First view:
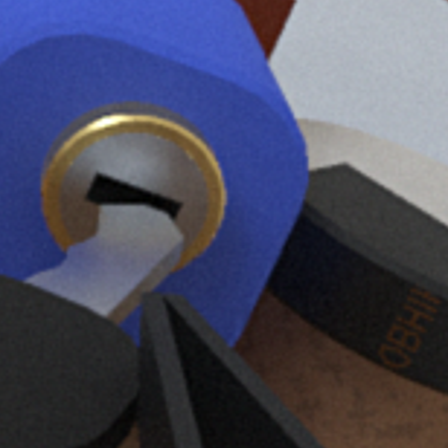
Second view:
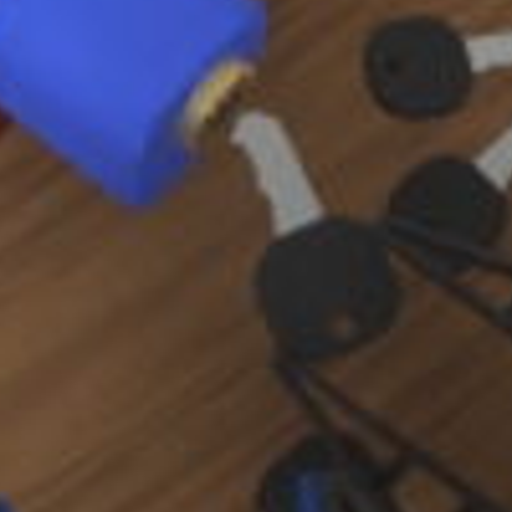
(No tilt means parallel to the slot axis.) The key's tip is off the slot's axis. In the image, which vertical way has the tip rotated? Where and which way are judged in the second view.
Up
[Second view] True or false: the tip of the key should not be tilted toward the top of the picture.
True
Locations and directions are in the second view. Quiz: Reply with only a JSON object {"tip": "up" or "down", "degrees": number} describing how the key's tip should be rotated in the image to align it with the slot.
{"tip": "down", "degrees": 28}
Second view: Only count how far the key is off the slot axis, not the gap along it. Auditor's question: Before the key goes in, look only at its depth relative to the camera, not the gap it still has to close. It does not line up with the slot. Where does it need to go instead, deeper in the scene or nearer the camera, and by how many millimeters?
Nearer the camera, 0.6 mm
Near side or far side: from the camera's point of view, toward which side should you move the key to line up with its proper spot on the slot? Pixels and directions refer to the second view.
Near side
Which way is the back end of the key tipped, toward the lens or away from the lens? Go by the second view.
Toward the lens
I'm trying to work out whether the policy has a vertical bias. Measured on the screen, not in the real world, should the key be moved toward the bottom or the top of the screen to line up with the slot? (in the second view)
Bottom
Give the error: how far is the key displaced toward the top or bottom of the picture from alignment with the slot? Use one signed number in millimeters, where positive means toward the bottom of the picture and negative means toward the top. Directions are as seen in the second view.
-1.5 mm
